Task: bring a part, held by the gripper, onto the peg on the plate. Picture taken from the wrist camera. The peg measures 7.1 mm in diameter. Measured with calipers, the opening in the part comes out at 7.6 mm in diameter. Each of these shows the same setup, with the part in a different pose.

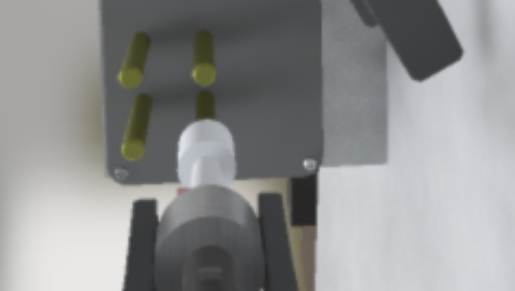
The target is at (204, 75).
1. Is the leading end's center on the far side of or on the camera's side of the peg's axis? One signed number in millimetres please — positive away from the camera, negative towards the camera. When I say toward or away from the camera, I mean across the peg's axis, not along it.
0.0
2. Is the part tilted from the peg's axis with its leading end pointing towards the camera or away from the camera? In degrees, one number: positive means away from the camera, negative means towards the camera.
0
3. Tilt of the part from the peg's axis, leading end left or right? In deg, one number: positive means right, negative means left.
0
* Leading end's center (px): (206, 145)
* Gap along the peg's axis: 59.4 mm

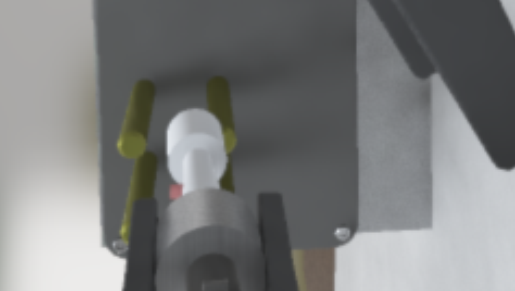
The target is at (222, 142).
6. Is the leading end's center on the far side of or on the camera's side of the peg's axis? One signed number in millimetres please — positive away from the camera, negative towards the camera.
-7.0
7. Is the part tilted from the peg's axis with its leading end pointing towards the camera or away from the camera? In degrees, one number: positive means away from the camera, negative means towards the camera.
-4
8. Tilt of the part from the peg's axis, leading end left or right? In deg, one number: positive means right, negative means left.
-3
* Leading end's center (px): (194, 134)
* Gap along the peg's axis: 13.1 mm

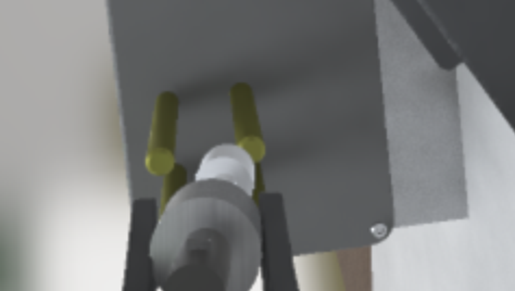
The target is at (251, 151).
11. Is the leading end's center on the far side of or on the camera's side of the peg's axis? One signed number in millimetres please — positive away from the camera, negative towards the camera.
0.1
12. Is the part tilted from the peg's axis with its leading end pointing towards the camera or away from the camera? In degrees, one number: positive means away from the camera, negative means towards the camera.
9
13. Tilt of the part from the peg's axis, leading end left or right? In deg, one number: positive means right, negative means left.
5
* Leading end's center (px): (227, 171)
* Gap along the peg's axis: 9.8 mm

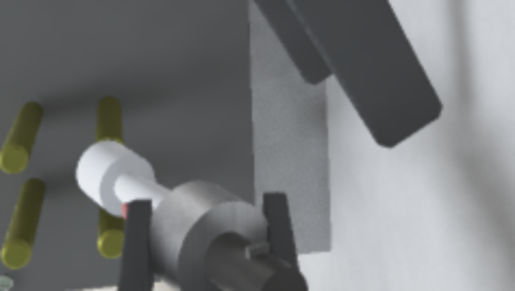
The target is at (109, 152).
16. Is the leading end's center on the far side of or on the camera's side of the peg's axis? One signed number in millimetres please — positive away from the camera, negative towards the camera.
0.0
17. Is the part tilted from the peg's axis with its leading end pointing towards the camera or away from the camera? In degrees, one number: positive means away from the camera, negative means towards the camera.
0
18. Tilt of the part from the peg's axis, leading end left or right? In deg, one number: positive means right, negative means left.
-21
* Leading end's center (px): (103, 168)
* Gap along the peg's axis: 13.0 mm

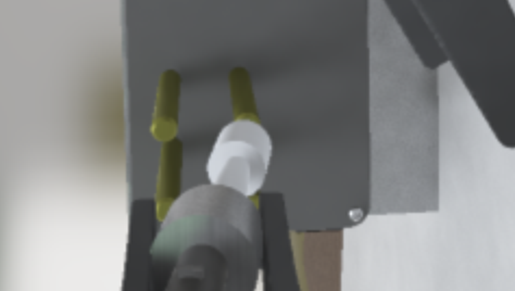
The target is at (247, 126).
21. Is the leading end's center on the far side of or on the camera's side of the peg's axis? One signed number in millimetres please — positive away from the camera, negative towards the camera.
-6.1
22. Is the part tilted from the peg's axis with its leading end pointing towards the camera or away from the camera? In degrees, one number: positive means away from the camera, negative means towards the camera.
2
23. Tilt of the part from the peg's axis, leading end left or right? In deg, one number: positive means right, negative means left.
10
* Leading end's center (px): (244, 146)
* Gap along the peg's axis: 30.0 mm

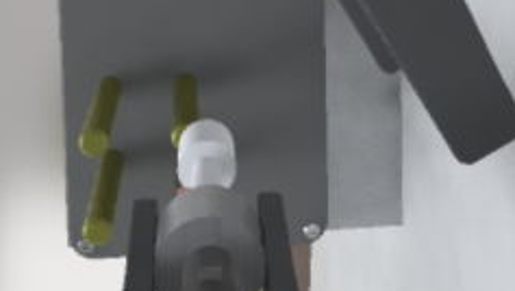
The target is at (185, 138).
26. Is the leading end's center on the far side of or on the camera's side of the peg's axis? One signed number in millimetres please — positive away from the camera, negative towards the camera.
-1.8
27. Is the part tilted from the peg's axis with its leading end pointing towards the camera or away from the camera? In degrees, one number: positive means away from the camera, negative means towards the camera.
0
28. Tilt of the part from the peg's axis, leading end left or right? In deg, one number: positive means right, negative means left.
1
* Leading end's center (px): (206, 145)
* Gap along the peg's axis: 10.5 mm
